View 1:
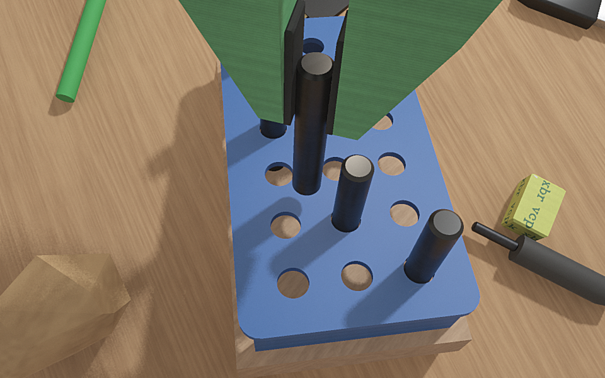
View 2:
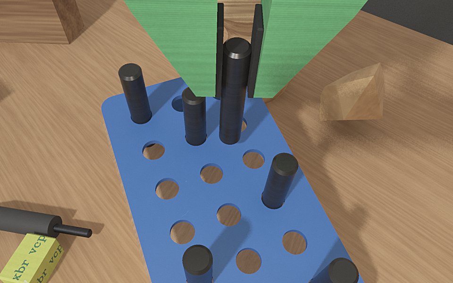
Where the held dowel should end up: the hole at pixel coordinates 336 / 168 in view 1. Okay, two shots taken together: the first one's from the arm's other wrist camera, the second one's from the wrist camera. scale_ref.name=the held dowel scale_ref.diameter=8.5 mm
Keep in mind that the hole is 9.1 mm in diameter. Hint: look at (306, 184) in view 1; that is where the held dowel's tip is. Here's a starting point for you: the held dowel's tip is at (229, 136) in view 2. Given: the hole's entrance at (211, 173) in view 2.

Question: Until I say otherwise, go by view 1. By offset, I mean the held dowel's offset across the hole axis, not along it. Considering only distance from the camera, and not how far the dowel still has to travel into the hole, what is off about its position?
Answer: It is too close to the camera
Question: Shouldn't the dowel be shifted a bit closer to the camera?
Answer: No
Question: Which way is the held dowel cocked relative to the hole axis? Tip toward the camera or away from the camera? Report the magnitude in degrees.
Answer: 0.0°
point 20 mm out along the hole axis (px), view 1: (342, 130)
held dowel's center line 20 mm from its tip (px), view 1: (309, 145)
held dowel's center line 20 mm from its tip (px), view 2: (232, 106)
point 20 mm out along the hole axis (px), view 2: (211, 147)
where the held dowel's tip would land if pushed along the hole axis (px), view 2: (228, 145)
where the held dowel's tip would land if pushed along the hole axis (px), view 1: (305, 196)
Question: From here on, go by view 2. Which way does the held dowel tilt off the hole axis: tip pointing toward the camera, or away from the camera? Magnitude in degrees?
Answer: 0.0°
